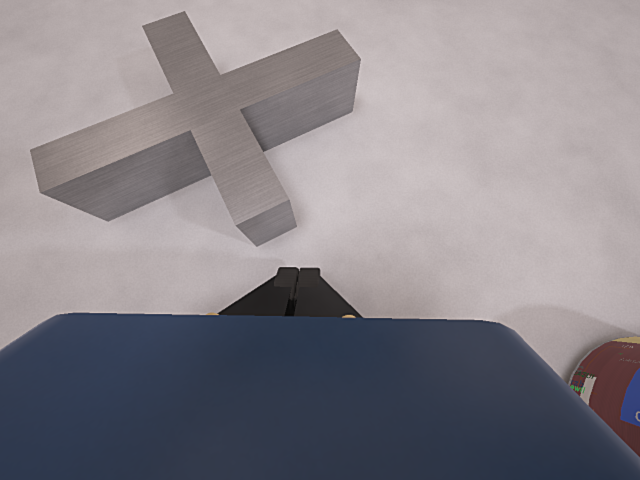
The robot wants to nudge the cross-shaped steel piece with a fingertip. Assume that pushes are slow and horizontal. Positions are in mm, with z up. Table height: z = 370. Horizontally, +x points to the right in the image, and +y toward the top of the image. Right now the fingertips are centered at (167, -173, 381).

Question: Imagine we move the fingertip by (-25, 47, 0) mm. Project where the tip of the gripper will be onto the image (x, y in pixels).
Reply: (252, 187)

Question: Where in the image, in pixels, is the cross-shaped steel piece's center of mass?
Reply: (220, 127)

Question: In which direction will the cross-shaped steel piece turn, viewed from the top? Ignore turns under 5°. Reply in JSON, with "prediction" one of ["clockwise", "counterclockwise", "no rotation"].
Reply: {"prediction": "no rotation"}

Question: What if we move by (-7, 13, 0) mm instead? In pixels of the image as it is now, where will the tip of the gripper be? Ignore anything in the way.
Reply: (285, 252)

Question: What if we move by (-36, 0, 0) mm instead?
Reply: (220, 279)

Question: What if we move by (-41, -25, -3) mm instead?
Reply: (205, 336)
